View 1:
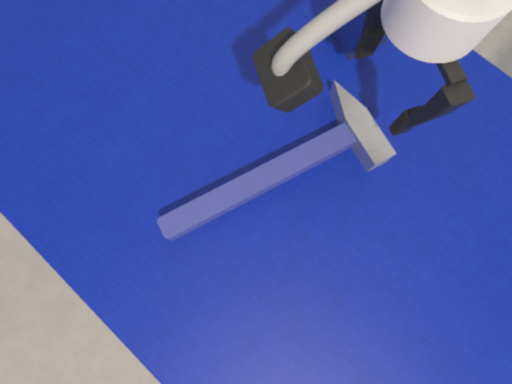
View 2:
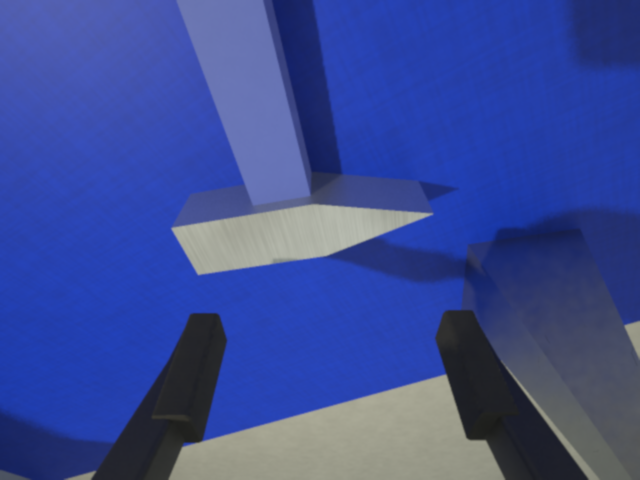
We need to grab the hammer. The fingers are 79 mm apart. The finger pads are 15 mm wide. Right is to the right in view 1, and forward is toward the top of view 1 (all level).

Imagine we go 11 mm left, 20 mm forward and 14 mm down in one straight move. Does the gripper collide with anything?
No.
